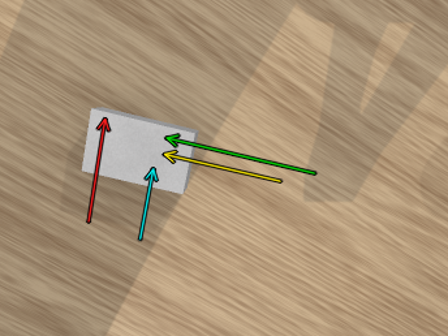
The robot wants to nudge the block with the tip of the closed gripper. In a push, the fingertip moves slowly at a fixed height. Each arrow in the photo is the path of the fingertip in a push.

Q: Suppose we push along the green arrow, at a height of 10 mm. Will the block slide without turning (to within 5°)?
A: No
